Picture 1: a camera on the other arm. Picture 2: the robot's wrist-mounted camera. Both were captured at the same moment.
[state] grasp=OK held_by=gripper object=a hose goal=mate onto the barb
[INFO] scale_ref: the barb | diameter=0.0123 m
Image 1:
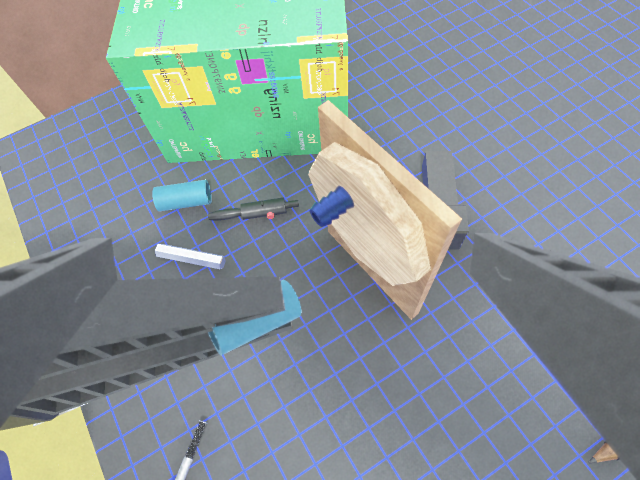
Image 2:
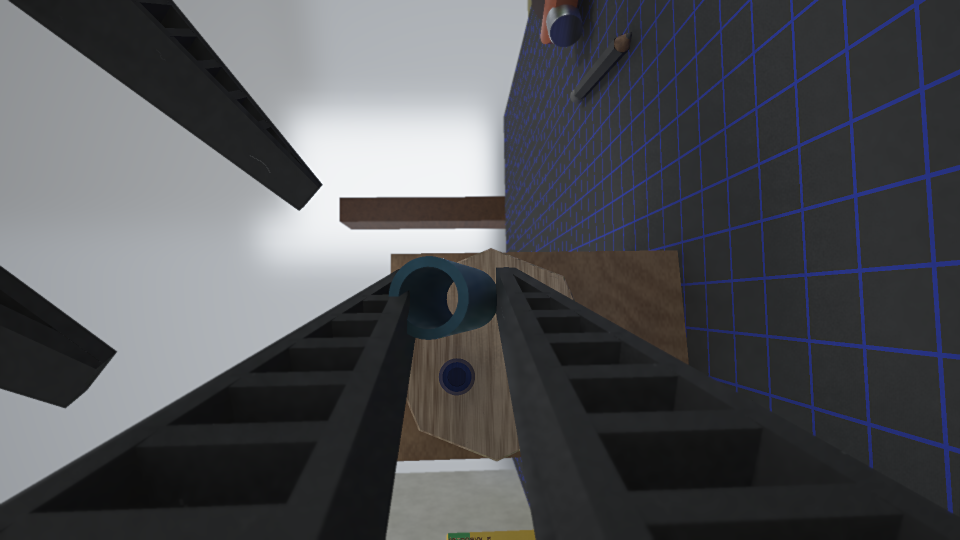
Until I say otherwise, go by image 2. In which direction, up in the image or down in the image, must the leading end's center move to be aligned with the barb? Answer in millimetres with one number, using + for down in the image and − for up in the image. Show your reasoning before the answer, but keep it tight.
Leading end at (468, 298), barb at (456, 376)
Gap along the axis ≈ 31.0 mm
Pushed straight on, it lands at (467, 311)
Its miss has a component of 65.4 px up in the image
Scale that way ≈ 3.04 px/mm
Offset = 65.4 / 3.04 = 21.5 mm
Answer: +21.5
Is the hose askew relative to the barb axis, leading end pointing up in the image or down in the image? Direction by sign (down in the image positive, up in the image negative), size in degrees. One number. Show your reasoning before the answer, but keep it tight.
Leading end at (468, 298)
30 mm back along its center line: (436, 297)
If it were straight, that would be at (471, 279)
The difference has a component of 18.2 px down in the image
At about 4.62 px/mm, that's 18.2 / 4.62 = 3.9 mm
Its tail end leans asin(3.9 / 30) = 7° that way, so its leading end points up in the image
Answer: -7
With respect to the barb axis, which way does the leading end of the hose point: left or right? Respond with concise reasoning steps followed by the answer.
Leading end at (468, 298)
30 mm back along its center line: (436, 297)
If it were straight, that would be at (471, 279)
The difference has a component of 35.8 px left
At about 4.69 px/mm, that's 35.8 / 4.69 = 7.6 mm
Its tail end leans asin(7.6 / 30) = 15° that way, so its leading end points right
Answer: right
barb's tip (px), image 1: (316, 218)
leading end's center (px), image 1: (291, 298)
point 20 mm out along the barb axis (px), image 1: (280, 244)
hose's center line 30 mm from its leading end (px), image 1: (225, 329)
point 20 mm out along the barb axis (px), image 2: (456, 378)
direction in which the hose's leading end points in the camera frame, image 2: [0.21, 0.05, 0.98]
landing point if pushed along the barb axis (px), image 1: (347, 254)
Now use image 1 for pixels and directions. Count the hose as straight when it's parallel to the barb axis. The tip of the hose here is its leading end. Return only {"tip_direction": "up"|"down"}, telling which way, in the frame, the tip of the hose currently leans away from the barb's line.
{"tip_direction": "down"}
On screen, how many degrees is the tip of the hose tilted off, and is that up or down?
12°, down
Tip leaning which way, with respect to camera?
Away from the camera.
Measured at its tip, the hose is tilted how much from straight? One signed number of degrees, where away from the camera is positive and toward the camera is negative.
+11°
